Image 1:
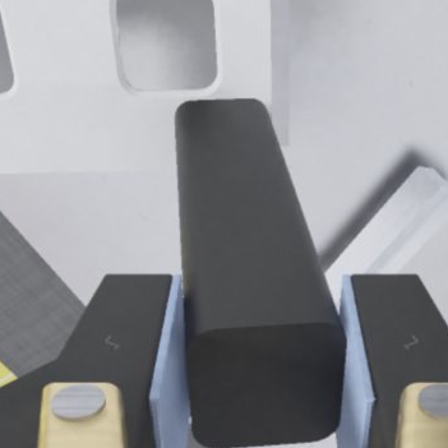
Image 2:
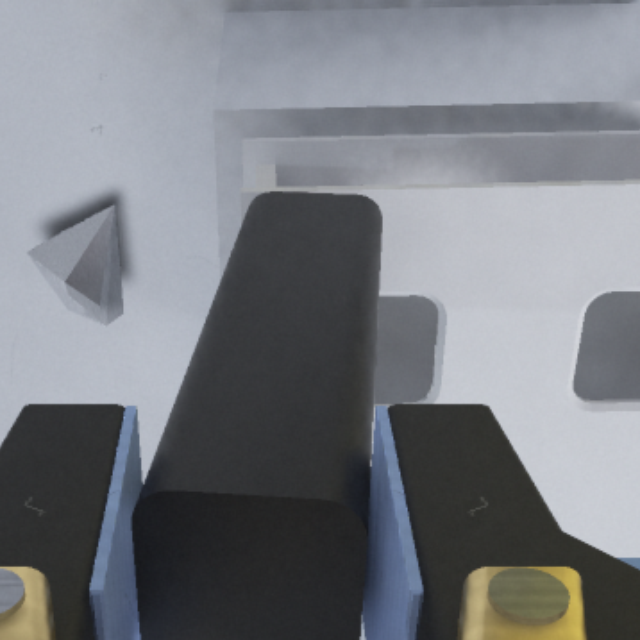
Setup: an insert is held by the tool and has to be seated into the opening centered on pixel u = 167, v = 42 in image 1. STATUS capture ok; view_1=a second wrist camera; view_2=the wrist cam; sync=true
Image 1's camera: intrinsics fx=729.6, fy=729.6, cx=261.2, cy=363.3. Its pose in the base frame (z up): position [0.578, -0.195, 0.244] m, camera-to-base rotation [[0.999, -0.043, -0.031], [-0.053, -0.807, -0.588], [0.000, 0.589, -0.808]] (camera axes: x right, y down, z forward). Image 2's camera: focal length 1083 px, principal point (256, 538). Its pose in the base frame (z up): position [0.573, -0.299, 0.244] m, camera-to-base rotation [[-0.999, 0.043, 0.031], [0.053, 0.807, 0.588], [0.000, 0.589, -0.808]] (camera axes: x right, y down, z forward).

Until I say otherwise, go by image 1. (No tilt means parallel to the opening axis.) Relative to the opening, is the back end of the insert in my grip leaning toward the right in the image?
Yes
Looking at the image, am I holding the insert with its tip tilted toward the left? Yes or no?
Yes
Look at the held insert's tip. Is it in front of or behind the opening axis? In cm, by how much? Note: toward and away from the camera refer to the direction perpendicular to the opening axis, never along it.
Behind, 1.4 cm
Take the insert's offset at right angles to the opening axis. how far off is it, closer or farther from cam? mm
farther, 14 mm
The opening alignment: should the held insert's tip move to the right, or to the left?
Left
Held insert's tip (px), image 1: (222, 145)
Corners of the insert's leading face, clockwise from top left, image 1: (172, 100), (268, 97), (268, 186), (179, 190)
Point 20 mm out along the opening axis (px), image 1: (154, 70)
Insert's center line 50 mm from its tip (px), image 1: (247, 281)
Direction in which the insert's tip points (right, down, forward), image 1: [-0.11, -0.61, 0.78]
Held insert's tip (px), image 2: (312, 259)
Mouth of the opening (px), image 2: (375, 356)
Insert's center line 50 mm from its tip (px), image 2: (277, 443)
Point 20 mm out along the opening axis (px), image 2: (388, 424)
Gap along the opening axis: 0.6 cm
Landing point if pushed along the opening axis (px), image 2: (311, 242)
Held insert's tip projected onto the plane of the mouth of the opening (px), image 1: (223, 134)
